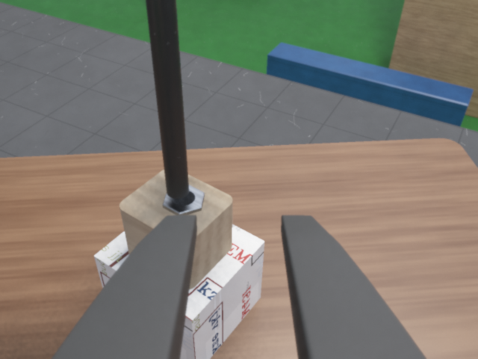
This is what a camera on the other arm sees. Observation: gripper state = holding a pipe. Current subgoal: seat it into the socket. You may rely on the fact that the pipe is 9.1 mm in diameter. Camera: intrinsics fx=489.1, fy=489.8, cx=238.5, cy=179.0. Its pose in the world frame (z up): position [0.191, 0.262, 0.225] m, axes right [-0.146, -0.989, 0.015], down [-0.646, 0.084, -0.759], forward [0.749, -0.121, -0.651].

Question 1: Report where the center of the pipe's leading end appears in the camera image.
[177, 191]
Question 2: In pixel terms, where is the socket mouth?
[183, 197]
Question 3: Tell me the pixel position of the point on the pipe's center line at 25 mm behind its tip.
[173, 140]
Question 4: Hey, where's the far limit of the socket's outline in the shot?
[183, 190]
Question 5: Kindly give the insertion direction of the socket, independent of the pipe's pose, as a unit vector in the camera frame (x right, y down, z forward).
[-0.02, 0.76, 0.65]
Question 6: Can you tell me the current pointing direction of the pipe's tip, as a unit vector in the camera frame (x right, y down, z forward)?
[-0.02, 0.76, 0.65]
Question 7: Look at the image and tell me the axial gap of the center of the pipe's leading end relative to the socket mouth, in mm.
3
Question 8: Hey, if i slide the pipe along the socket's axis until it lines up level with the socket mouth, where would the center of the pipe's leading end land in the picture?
[178, 196]
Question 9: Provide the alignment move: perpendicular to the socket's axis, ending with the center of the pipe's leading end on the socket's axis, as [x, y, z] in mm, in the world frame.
[-1.0, -2.1, 0.0]
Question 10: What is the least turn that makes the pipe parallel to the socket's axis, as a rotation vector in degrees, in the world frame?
[0, 0, 0]
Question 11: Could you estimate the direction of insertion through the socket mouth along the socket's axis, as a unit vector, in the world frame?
[0.00, 0.00, -1.00]
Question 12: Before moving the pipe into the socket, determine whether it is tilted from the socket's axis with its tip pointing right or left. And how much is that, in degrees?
0 deg
